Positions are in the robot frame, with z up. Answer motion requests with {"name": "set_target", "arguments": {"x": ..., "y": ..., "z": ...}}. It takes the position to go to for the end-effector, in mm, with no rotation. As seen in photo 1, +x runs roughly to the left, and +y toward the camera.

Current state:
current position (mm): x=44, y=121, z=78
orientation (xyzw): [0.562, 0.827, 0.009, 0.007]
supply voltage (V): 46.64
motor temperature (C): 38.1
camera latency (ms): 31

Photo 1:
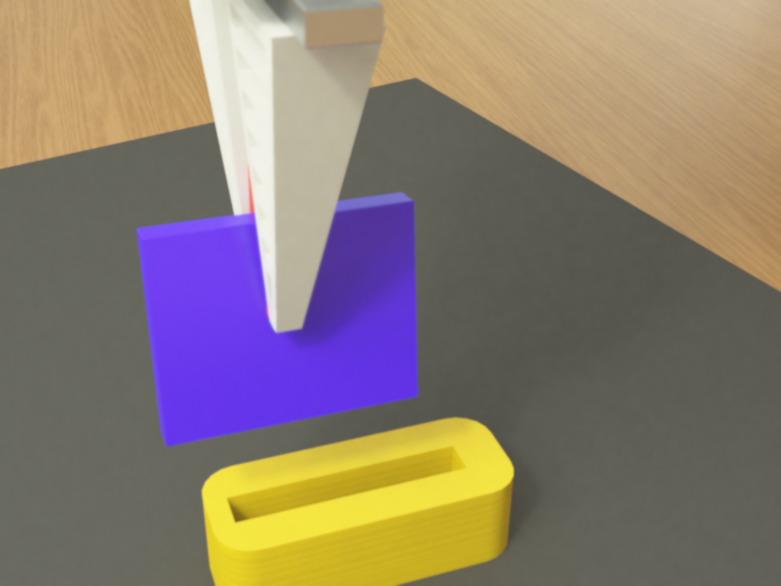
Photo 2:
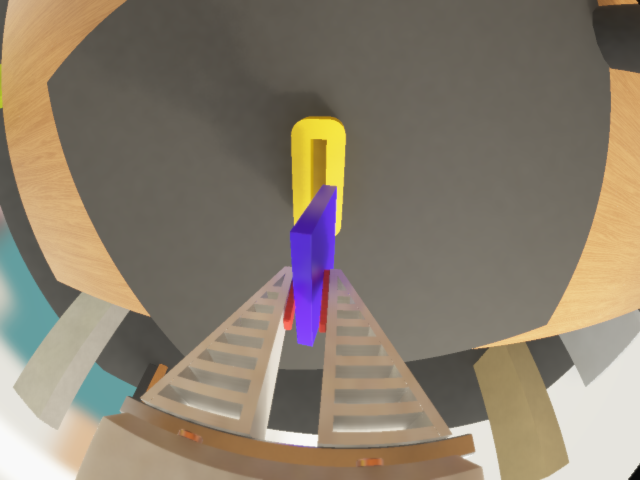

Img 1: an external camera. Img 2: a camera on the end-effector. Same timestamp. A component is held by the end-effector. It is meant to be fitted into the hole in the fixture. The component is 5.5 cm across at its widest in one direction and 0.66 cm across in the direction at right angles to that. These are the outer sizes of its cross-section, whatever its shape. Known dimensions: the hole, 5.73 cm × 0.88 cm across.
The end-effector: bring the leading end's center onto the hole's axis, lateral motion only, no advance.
{"name": "set_target", "arguments": {"x": 33, "y": 109, "z": 78}}
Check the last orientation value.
[0.562, 0.827, 0.009, 0.007]
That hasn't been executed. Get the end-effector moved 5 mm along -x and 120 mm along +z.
{"name": "set_target", "arguments": {"x": 39, "y": 121, "z": 198}}
